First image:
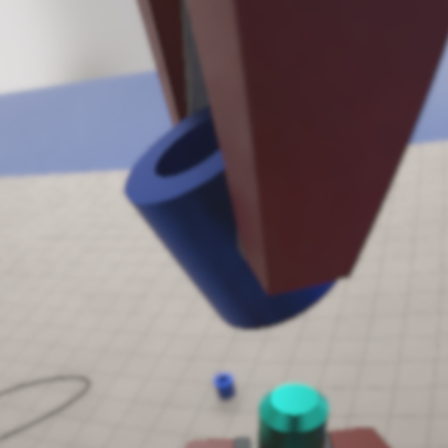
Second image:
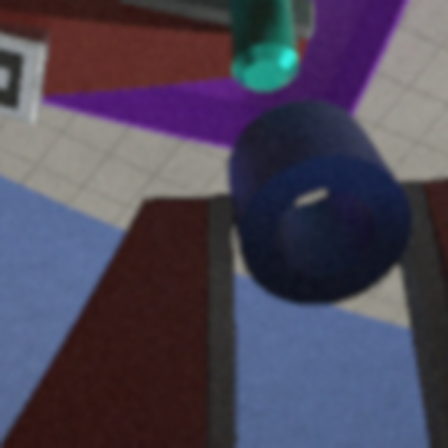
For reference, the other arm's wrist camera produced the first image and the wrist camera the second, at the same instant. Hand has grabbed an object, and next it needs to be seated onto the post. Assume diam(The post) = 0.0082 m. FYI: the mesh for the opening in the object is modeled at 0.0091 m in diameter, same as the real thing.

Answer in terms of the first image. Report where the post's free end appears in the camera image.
[294, 398]
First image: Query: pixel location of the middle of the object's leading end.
[283, 273]
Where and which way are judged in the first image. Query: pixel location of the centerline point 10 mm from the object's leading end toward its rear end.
[235, 204]
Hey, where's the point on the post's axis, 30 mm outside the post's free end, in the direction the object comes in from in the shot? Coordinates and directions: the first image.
[304, 153]
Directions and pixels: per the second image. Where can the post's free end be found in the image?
[265, 75]
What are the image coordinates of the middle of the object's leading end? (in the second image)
[300, 167]
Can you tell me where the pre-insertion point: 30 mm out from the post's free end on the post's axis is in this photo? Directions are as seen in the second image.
[281, 280]
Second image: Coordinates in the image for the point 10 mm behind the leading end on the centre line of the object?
[314, 202]
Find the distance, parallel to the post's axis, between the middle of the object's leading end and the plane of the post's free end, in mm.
15.7 mm
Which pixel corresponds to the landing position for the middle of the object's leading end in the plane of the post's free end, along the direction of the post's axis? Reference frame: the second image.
[289, 69]
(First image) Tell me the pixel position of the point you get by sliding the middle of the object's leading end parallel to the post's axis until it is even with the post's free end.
[279, 384]
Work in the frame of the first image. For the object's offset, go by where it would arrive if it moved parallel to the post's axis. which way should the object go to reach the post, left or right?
right
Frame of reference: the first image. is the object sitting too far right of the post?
no
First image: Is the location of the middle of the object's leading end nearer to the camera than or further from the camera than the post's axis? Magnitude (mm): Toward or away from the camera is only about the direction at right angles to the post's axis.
2.3 mm further
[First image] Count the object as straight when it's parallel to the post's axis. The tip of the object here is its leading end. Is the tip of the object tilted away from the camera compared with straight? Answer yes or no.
yes
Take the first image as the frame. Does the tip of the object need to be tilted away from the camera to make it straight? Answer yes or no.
no
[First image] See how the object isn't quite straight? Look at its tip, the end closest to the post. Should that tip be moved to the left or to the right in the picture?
Left
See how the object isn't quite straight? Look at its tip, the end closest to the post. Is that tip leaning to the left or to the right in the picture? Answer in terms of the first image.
Right
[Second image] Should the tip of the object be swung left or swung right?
It should be swung right.
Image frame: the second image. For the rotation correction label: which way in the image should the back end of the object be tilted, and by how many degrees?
Left, 5.1°
